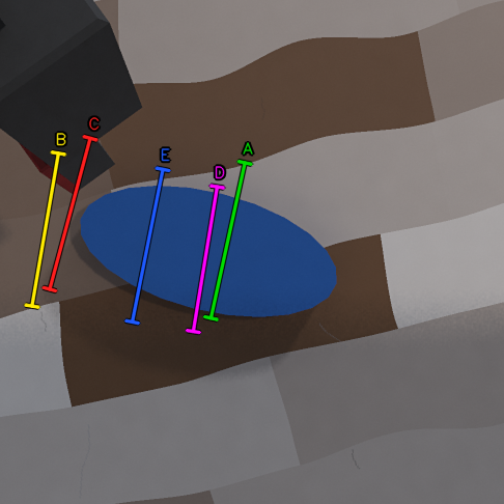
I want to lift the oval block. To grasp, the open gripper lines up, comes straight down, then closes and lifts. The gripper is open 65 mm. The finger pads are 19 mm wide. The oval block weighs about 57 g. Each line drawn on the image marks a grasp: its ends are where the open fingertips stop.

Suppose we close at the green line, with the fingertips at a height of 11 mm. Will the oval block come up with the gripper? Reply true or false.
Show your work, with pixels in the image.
Open fingertips: (210, 318) and (244, 162)
Way in: clear.
The fingers overlap it by 5 mm from their tips.
Width at the pads: 47 mm
Once gripped, the pads press on it head-on.
Weight: about 57 g
Center of mass: (208, 252), 7 mm horizontally from the middle of where it's gripped
The pads can hold that.
Answer: true
